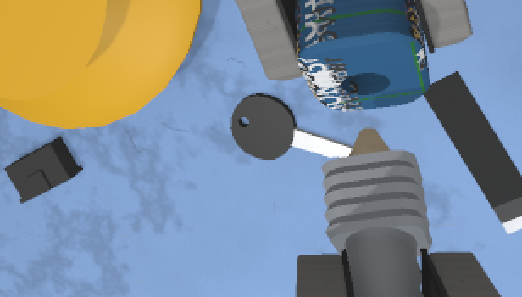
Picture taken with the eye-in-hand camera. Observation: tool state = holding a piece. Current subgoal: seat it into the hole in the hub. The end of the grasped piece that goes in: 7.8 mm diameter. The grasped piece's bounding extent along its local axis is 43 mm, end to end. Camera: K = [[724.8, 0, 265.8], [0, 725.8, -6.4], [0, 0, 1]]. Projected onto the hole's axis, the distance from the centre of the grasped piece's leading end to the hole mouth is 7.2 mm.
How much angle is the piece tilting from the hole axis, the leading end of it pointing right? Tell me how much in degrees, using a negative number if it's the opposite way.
-2
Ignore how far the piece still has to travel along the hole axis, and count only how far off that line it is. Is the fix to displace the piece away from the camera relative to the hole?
No
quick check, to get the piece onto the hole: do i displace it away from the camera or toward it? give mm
toward the camera, 4.6 mm
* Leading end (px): (367, 132)
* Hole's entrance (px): (365, 85)
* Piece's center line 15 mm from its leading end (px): (377, 210)
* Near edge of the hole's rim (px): (364, 73)
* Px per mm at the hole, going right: 5.4
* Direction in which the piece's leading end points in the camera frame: [-0.02, -0.78, 0.62]
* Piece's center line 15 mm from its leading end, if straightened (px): (374, 212)
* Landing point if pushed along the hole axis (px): (364, 96)
